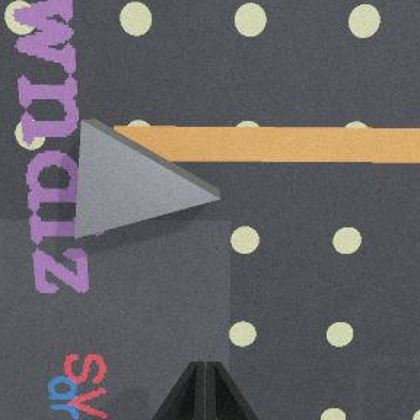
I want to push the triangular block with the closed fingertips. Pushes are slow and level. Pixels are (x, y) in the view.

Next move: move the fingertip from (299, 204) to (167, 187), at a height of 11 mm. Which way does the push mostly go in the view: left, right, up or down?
left

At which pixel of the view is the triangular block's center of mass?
(130, 182)

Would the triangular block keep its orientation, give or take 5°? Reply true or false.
true
